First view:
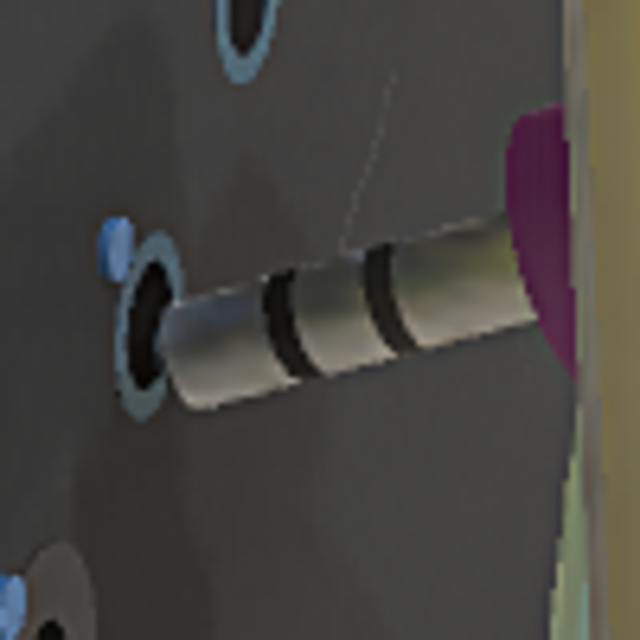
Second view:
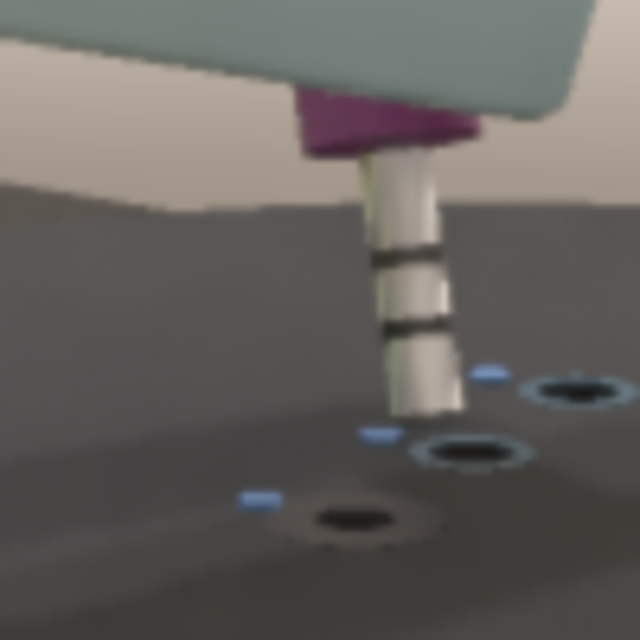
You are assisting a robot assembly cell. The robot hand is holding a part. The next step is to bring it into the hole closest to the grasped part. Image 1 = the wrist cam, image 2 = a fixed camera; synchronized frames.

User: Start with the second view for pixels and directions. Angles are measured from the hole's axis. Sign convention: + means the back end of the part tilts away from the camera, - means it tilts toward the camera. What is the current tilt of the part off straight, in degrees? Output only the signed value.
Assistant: +19
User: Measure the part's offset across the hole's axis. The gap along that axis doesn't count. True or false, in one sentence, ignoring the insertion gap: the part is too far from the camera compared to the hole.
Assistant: False, it is not too far from the camera.
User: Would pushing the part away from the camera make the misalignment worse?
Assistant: No
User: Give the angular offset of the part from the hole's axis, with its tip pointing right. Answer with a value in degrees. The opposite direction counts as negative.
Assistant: 7
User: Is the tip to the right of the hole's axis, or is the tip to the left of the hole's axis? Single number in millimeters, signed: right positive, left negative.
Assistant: -2.0
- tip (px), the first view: [172, 359]
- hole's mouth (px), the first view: [148, 325]
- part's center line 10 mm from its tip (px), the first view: [453, 283]
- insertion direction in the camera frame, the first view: [-0.94, -0.08, 0.34]
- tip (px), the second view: [429, 425]
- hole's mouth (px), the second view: [471, 453]
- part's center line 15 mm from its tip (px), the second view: [389, 124]
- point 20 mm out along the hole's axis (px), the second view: [466, 55]
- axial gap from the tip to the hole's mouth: 1.7 mm
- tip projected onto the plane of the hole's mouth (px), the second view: [429, 458]
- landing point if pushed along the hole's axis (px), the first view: [122, 354]
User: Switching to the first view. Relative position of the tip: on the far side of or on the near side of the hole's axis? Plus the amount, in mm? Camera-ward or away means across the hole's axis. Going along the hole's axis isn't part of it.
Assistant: near side, 2.1 mm
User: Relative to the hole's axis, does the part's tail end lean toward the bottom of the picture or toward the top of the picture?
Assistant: up
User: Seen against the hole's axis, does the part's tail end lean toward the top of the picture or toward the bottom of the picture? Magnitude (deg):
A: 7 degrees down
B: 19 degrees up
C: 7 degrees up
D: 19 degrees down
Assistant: B
